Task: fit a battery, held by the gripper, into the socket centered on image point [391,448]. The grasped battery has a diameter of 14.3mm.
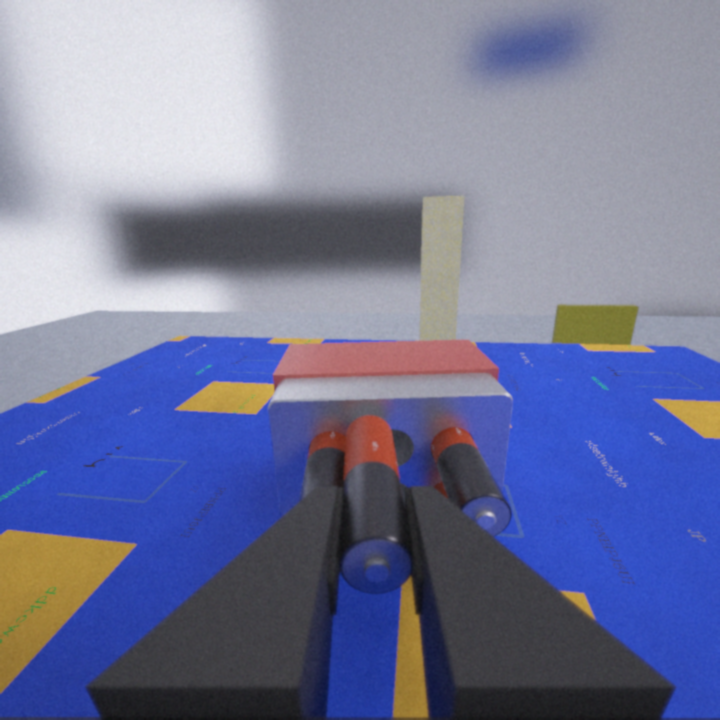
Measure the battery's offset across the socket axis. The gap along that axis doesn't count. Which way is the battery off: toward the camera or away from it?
Toward the camera, 9.9 mm.

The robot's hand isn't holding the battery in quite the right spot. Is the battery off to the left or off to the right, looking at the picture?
It's off to the left.
